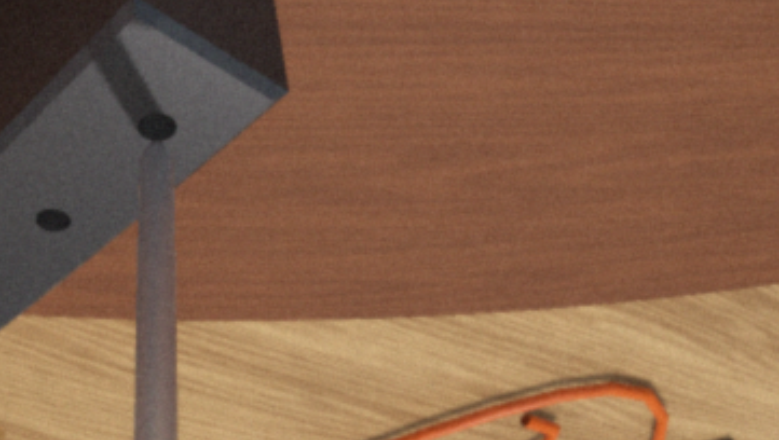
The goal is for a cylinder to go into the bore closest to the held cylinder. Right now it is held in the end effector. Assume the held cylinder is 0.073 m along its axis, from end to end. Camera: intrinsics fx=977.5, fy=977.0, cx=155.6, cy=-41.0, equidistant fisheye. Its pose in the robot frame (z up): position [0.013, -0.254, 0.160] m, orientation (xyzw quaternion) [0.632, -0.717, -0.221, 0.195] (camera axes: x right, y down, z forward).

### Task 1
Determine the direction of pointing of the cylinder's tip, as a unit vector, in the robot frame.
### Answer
[-0.04, 0.00, -1.00]
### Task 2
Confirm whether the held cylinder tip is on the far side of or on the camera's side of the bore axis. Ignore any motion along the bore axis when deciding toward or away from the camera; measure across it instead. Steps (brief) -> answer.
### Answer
Tip at [156, 146], bore at [157, 127]
Gap along the axis ≈ 2.9 mm
Pushed straight in, it lands at [156, 132]
Its miss has a component of 5.3 px away from the camera
Scale that way ≈ 4.78 px/mm
Offset = 5.3 / 4.78 = 1.1 mm
Answer: Far side
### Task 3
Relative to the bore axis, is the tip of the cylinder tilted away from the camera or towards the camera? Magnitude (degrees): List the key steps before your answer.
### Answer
If it were straight, the cylinder would be seen about 45° from end-on
It's seen about 43° from end-on
Its back end leans 45 - 43 = 2° towards the camera, so its tip points away from the camera
Answer: Away, 2°
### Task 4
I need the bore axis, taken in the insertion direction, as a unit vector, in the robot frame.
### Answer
[0.00, 0.00, -1.00]
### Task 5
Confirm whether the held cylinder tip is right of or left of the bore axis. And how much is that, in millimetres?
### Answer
Left, 0.1 mm
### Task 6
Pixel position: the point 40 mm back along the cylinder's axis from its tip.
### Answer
[156, 374]
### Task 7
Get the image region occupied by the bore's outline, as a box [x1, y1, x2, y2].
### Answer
[137, 113, 177, 141]
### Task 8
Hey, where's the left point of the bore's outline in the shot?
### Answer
[137, 127]
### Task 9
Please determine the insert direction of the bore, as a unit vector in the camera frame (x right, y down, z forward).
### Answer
[0.00, -0.56, 0.83]
